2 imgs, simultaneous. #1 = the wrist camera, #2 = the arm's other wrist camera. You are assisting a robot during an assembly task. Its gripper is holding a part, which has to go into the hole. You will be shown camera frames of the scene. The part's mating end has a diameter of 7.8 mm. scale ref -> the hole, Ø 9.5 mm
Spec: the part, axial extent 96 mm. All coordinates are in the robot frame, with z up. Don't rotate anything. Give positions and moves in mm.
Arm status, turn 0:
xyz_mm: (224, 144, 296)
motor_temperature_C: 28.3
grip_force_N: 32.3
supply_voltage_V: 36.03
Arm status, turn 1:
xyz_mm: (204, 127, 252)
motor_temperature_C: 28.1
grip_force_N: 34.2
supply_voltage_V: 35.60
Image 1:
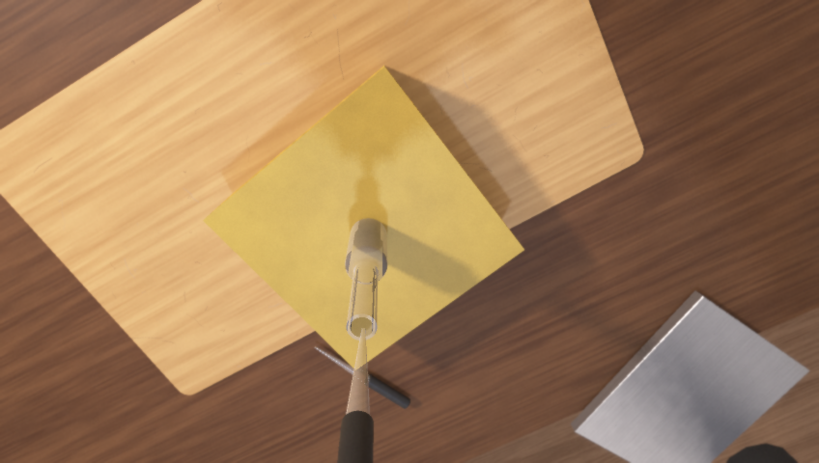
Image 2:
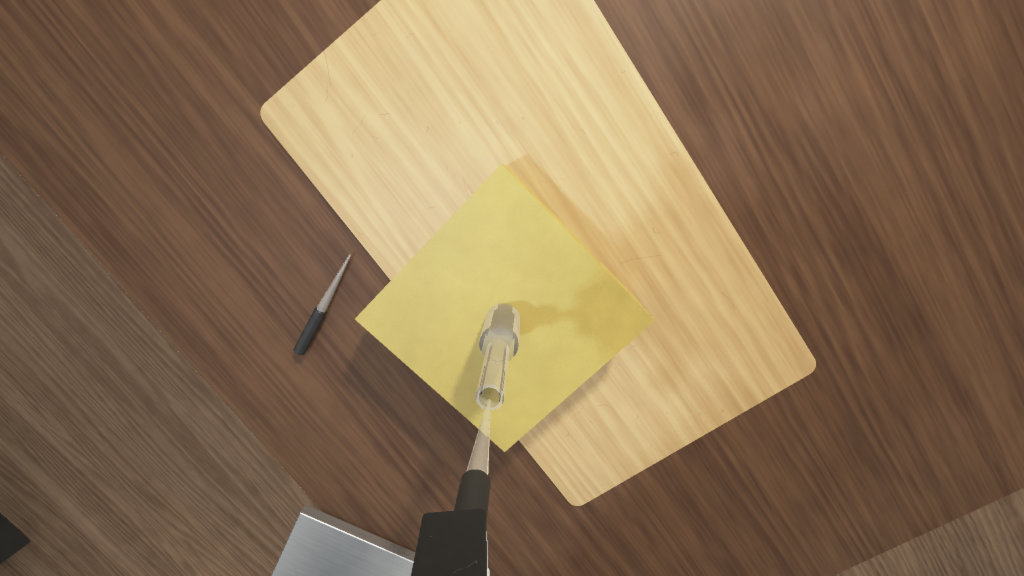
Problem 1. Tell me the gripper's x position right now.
204
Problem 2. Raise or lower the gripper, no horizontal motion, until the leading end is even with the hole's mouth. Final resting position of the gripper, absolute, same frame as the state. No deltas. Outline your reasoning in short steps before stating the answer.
Now at (204, 127, 252)
Move by (0, 0, -1)
x: 204 + 0 = 204
y: 127 + 0 = 127
z: 252 - 1 = 251
=> (204, 127, 251)
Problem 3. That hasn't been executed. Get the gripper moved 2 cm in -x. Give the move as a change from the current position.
(-20, 0, 0)
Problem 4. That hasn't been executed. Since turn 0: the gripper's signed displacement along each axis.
(-20, -17, -44)
